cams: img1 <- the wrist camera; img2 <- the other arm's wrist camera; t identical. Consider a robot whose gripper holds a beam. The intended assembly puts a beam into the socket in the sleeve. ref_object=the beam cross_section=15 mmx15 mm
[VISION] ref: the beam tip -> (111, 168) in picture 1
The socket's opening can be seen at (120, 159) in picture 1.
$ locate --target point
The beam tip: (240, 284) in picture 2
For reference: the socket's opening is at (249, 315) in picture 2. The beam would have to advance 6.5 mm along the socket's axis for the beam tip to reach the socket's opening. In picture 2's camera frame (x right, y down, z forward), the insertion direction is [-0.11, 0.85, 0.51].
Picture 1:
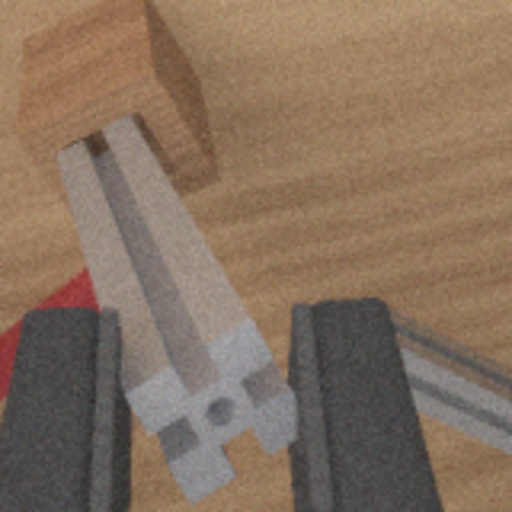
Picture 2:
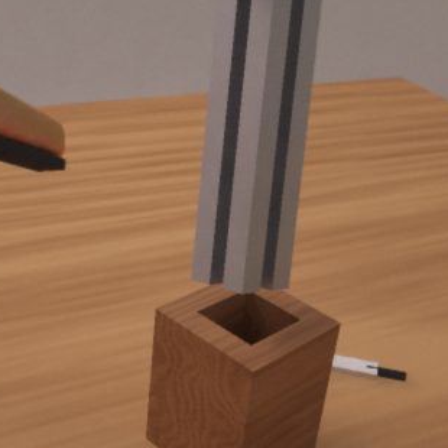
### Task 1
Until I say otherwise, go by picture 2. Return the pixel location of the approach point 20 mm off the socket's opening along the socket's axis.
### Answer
(260, 234)
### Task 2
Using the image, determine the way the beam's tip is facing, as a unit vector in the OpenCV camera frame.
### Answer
[-0.10, 0.98, 0.19]
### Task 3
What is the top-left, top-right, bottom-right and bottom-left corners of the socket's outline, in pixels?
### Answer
(196, 311), (247, 288), (301, 319), (251, 346)
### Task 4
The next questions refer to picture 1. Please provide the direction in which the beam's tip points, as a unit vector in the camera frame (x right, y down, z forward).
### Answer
[-0.21, -0.15, 0.97]
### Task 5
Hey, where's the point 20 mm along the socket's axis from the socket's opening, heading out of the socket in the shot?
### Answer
(125, 228)
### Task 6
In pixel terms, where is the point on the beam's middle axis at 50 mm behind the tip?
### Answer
(162, 281)
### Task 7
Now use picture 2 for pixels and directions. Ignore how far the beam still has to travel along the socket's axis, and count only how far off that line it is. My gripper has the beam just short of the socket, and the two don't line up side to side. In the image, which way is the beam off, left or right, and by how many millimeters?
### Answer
Left, 3 mm
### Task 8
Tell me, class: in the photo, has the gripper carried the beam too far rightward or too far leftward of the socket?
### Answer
It has carried it too far leftward.
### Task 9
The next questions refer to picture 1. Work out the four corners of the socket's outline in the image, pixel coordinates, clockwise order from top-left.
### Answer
(62, 147), (138, 110), (177, 171), (103, 206)
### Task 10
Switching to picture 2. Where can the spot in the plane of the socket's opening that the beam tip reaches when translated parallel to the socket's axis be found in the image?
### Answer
(236, 309)
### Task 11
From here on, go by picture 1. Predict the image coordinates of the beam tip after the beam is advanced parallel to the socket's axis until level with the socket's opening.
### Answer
(110, 147)
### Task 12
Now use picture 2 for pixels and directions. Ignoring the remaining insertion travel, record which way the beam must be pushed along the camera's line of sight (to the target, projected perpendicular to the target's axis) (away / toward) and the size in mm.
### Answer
Toward, 2 mm
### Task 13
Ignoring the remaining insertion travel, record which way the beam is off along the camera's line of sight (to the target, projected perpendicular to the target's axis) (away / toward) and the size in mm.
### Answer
Away, 2 mm
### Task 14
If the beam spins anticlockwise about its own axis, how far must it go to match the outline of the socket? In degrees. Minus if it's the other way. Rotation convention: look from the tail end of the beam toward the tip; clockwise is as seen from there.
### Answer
+2
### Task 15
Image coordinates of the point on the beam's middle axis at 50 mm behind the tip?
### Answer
(264, 45)
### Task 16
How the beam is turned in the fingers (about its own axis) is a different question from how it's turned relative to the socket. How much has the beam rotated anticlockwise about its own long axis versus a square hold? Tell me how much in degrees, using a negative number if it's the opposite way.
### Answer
+26
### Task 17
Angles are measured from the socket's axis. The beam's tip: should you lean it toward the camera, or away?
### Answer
away
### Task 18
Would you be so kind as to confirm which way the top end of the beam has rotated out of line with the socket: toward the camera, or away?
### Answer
Away
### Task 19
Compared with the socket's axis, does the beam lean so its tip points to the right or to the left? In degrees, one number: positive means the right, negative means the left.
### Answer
+2
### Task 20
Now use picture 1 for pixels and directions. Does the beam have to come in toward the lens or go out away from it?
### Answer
out
